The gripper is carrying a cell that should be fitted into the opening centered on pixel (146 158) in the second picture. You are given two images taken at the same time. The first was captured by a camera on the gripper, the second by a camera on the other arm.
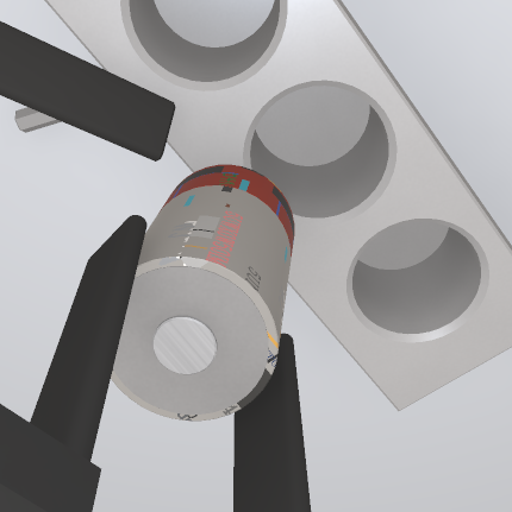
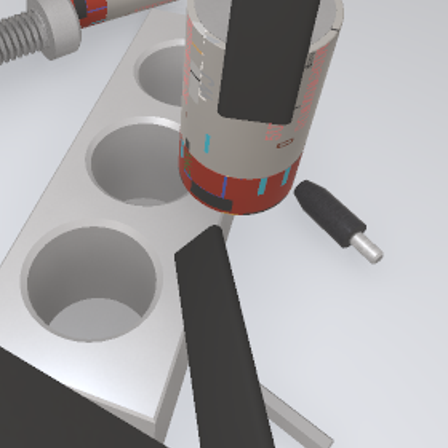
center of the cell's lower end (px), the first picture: (228, 228)
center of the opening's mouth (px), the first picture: (319, 157)
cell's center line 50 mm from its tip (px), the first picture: (195, 316)
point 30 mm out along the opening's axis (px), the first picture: (328, 204)
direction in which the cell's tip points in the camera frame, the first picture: [0.11, -0.40, 0.91]
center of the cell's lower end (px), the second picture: (235, 166)
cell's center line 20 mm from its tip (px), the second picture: (243, 123)
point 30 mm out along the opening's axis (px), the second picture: (147, 85)
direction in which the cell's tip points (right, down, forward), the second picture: [0.06, 0.62, 0.78]
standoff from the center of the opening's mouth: 7.9 mm
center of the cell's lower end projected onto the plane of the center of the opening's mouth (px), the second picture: (232, 184)
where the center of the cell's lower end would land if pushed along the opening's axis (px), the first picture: (229, 216)
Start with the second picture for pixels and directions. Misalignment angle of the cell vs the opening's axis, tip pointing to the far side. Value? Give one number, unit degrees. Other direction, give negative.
7
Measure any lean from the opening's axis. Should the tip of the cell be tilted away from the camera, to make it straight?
No
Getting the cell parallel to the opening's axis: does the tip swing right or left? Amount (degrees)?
left, 1°
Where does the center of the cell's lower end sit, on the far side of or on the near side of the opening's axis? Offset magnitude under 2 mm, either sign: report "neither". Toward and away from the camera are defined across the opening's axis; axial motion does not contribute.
near side
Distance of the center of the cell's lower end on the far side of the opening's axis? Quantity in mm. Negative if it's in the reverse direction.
-7.0
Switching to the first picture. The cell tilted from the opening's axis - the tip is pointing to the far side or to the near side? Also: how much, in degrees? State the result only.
far side, 5°
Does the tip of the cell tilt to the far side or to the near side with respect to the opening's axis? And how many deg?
far side, 5°
